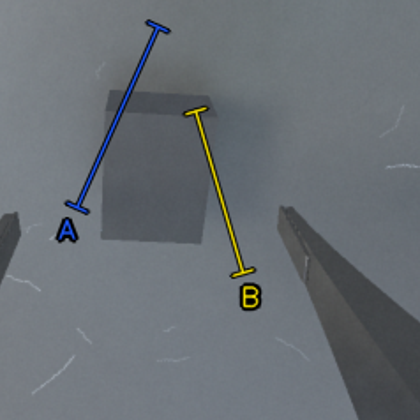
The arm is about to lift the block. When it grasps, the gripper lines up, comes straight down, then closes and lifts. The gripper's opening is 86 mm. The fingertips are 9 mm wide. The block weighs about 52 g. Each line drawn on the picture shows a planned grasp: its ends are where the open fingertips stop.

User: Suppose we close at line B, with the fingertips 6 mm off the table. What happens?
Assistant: A finger hits the block on the way in.
